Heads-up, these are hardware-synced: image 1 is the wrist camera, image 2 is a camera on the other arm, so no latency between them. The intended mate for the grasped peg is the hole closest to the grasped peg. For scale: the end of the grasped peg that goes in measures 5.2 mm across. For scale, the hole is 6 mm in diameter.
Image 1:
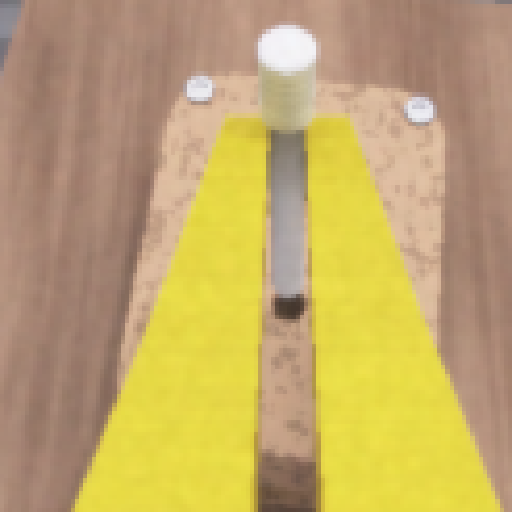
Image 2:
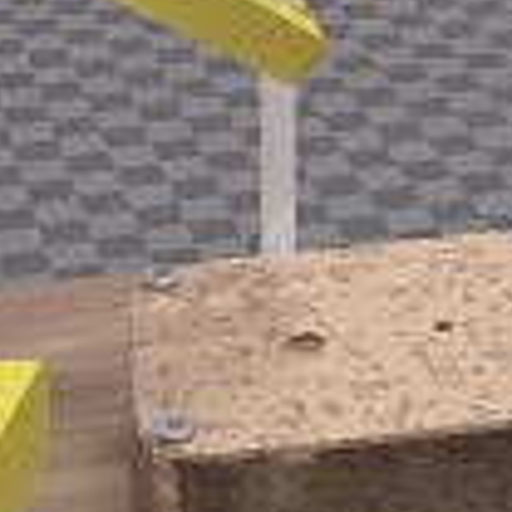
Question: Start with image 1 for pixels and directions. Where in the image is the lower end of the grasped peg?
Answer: (287, 282)

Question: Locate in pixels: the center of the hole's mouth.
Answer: (288, 304)

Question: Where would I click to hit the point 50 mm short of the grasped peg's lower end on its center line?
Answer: (287, 94)

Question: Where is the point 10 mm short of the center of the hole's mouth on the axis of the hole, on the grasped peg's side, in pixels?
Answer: (288, 278)

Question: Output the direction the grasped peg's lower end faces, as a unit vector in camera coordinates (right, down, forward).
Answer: [0.00, 0.67, 0.74]

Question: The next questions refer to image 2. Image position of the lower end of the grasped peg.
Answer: (277, 260)

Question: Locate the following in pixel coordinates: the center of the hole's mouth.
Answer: (303, 341)

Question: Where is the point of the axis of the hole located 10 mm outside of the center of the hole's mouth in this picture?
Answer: (299, 285)

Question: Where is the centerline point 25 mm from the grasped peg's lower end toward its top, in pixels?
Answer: (278, 107)

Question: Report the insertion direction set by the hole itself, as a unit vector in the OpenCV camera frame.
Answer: [0.02, 0.89, 0.45]

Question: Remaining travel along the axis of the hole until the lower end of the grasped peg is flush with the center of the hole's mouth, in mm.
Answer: 14.8 mm

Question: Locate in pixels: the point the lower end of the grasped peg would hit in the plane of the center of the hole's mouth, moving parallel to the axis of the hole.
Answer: (284, 344)

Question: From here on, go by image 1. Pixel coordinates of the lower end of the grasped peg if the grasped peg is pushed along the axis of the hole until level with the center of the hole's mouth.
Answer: (287, 320)

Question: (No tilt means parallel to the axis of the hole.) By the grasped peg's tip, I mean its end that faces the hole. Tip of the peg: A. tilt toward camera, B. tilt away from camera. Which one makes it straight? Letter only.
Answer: B

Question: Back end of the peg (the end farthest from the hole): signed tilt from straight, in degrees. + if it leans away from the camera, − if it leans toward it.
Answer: 4°

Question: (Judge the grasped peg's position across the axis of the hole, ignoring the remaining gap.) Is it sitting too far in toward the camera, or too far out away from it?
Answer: Too far in toward the camera

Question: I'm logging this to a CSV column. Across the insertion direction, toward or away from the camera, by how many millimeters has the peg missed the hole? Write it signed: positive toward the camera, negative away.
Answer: 2.9

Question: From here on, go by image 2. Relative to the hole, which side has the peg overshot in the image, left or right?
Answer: Left

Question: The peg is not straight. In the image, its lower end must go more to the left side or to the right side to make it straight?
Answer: right

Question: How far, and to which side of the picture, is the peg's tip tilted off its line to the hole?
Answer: 4° to the left
